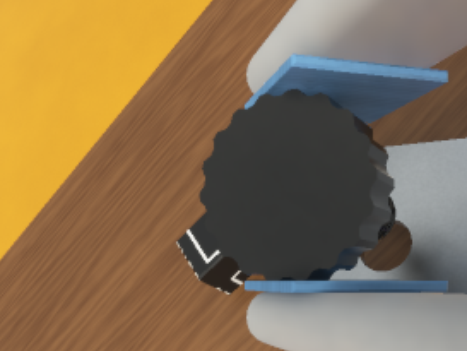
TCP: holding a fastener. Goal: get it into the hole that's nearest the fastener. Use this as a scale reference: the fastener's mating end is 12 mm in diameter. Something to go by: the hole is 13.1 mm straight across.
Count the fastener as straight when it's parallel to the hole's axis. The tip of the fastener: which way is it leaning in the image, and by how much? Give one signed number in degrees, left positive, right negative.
3°
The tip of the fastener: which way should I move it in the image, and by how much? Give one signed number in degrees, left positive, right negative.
-3°
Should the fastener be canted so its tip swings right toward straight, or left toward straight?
Right
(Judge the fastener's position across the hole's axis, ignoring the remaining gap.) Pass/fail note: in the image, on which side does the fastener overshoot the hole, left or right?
Right
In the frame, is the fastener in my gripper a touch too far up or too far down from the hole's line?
up
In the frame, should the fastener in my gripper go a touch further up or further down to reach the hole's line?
down
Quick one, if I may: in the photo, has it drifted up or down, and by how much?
Up, 1.8 mm
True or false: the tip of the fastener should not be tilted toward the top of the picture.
True
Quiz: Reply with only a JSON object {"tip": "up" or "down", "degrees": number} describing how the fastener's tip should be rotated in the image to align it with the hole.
{"tip": "down", "degrees": 18}
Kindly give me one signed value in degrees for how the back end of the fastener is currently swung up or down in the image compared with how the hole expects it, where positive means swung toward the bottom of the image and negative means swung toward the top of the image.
+18°
